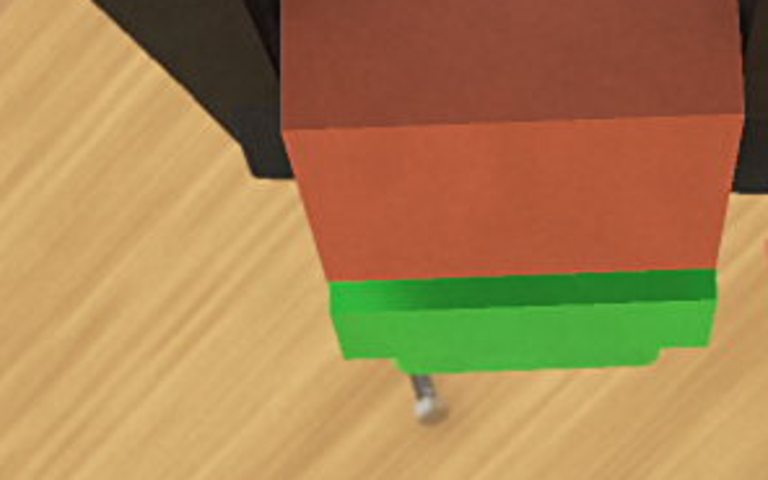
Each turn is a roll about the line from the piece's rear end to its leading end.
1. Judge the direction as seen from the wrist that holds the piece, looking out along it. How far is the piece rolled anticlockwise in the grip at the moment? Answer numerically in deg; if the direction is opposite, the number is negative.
4

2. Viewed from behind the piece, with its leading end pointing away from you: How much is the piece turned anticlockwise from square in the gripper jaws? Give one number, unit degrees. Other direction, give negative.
4

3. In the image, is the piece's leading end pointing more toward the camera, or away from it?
away

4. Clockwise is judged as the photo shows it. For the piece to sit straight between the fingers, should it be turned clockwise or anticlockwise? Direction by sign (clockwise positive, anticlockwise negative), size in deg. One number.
4
